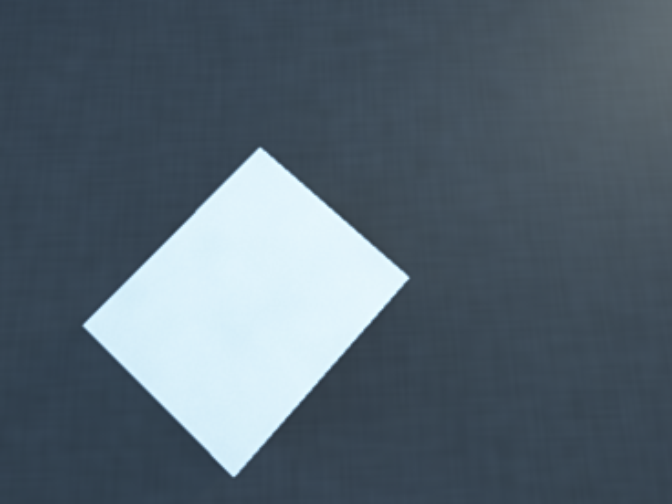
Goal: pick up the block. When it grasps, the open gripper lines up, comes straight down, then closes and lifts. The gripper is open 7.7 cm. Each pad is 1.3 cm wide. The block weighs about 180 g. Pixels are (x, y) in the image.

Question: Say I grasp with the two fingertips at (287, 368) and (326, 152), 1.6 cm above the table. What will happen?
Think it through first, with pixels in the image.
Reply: Way in: a finger hits the block at (296, 382).
Answer: A finger hits the block on the way in.
